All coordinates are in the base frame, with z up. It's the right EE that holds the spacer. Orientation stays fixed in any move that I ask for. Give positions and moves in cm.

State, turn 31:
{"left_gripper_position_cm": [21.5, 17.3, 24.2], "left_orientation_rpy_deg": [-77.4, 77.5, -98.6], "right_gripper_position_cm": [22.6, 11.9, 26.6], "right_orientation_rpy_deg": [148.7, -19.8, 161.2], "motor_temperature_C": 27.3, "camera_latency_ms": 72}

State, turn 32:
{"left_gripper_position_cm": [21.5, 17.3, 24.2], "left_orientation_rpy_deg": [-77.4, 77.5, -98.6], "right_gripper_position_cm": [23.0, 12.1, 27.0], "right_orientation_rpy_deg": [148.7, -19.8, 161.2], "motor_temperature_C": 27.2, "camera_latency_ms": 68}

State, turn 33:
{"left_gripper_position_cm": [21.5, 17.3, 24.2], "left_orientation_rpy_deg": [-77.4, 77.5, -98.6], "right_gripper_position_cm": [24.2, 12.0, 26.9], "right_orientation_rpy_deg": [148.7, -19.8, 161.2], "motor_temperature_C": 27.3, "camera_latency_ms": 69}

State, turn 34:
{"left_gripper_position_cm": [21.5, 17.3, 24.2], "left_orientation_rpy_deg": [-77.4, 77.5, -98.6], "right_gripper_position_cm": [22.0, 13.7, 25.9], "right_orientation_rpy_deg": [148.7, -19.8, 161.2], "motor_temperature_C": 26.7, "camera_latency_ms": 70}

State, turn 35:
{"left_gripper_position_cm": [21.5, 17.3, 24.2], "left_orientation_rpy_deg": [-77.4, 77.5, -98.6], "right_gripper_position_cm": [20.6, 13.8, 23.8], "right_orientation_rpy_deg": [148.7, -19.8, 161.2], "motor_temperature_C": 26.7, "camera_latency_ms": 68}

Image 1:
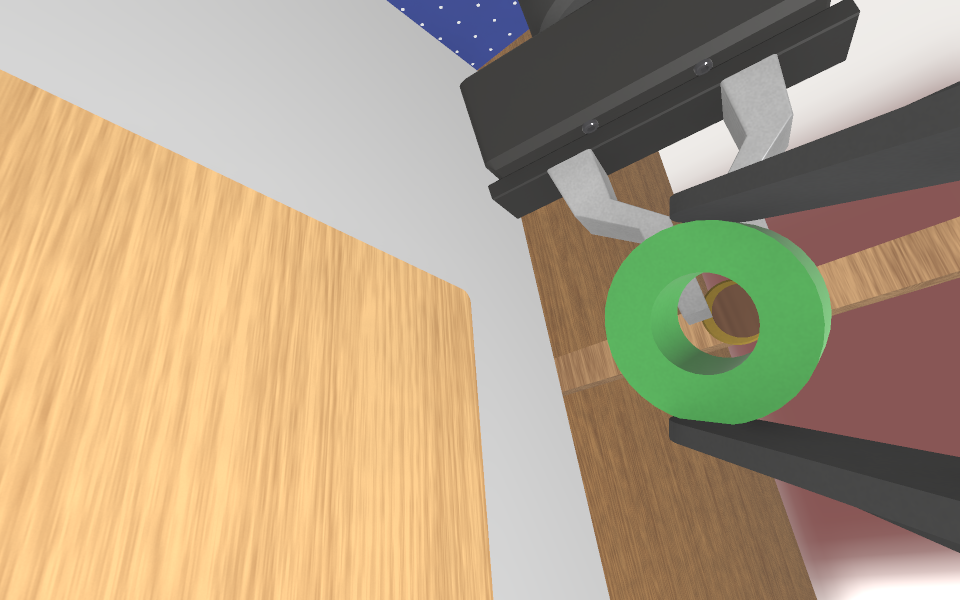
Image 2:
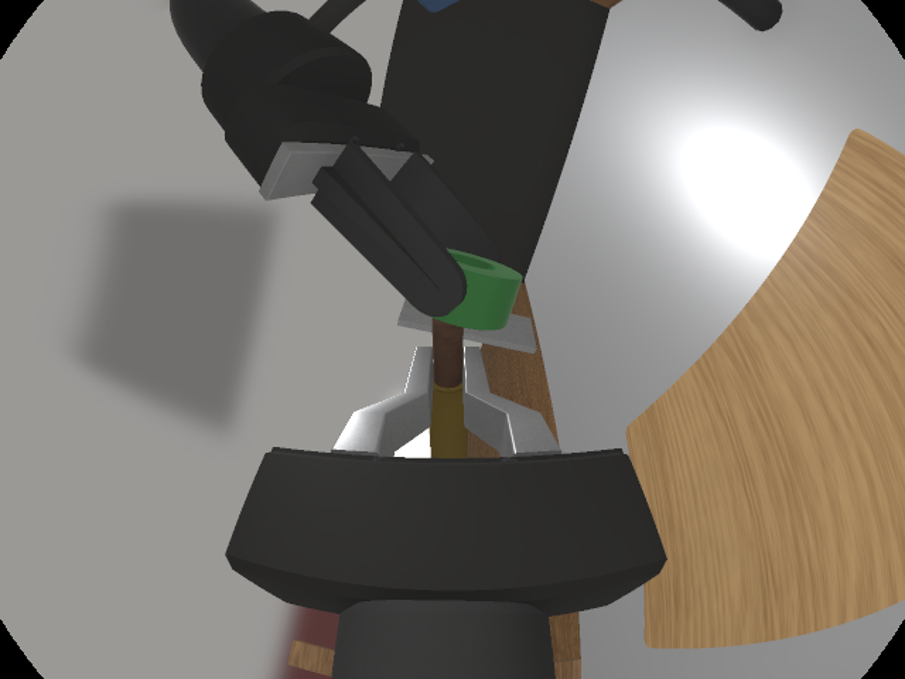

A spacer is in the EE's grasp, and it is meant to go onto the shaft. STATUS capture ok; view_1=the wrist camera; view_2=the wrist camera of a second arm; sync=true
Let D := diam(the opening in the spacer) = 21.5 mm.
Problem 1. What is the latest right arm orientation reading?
[148.7, -19.8, 161.2]
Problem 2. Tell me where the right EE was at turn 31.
[22.6, 11.9, 26.6]
